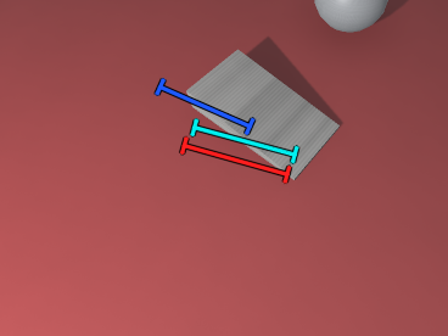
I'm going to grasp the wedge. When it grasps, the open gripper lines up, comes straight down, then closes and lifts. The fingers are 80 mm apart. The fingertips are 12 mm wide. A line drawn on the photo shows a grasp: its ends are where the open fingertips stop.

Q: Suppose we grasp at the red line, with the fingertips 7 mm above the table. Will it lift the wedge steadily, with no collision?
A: No
